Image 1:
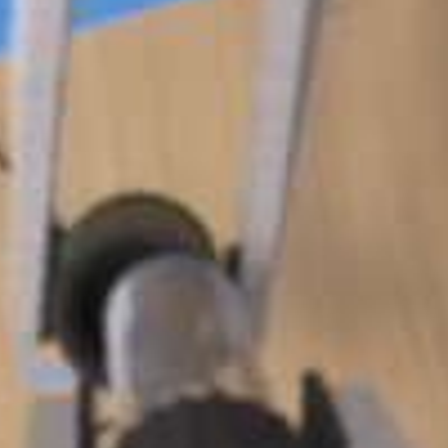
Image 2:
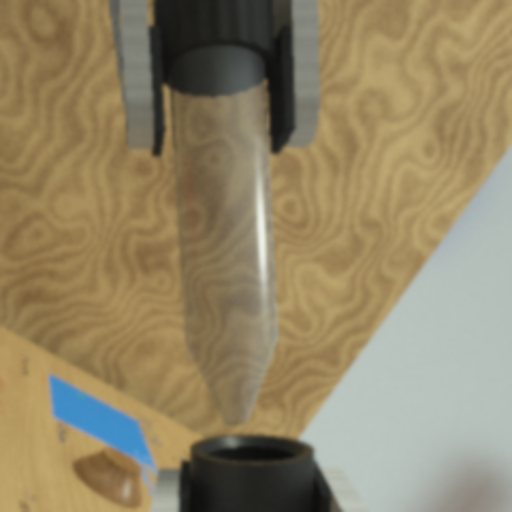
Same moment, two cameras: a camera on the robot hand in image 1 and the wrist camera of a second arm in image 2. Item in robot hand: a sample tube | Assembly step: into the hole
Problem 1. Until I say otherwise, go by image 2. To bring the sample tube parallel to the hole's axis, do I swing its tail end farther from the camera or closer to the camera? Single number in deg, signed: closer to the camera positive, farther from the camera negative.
9
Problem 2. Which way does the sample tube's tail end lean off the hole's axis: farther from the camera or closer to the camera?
farther
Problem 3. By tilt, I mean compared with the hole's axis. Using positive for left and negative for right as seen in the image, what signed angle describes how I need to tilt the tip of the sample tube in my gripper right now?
4°
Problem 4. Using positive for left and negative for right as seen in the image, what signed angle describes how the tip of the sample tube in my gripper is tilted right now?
-4°
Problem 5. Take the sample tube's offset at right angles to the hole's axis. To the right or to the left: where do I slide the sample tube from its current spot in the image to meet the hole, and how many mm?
To the right, 3.5 mm
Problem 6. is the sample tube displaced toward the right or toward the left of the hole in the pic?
toward the left
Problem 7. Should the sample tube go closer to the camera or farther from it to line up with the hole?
Farther
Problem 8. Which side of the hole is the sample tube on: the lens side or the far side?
the lens side
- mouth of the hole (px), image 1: [137, 313]
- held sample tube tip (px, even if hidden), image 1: [168, 282]
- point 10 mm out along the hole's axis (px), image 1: [137, 325]
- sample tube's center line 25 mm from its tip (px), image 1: [179, 340]
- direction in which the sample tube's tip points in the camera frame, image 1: [-0.02, -0.40, 0.92]
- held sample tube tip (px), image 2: [235, 423]
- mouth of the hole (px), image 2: [251, 447]
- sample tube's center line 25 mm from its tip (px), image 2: [229, 302]
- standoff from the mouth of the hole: 6.9 mm
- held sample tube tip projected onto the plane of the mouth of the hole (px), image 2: [235, 455]
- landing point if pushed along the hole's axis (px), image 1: [167, 275]
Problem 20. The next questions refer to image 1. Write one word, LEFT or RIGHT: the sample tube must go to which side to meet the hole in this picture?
LEFT
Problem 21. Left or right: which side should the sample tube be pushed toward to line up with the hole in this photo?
left
